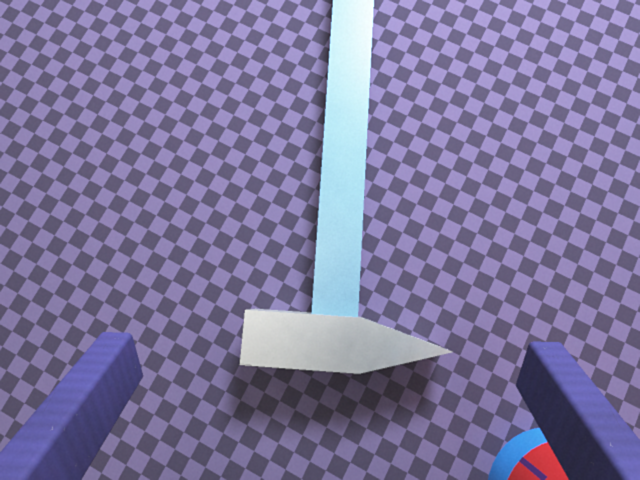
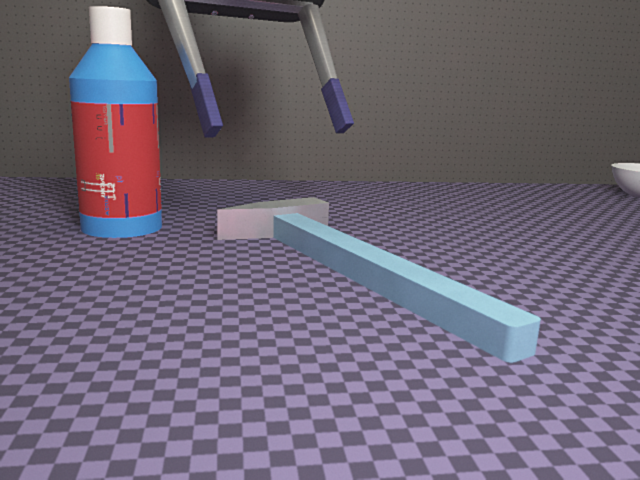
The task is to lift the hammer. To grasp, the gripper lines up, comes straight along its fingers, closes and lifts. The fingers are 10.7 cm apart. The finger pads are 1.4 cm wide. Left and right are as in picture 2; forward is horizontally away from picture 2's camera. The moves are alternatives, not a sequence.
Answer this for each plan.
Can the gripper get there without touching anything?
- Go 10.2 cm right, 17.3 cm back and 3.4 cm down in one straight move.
Yes
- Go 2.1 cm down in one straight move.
Yes
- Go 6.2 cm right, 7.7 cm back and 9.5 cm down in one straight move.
No
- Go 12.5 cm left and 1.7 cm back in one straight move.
No
